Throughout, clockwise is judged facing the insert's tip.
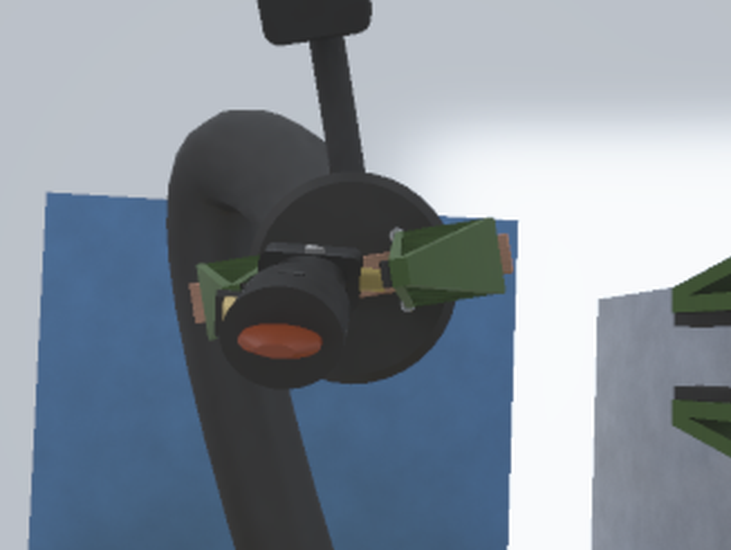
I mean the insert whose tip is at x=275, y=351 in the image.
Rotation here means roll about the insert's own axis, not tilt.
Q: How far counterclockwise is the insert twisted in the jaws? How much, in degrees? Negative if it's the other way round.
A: -13
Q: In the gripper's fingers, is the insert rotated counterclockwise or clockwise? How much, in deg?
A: Clockwise, 13°
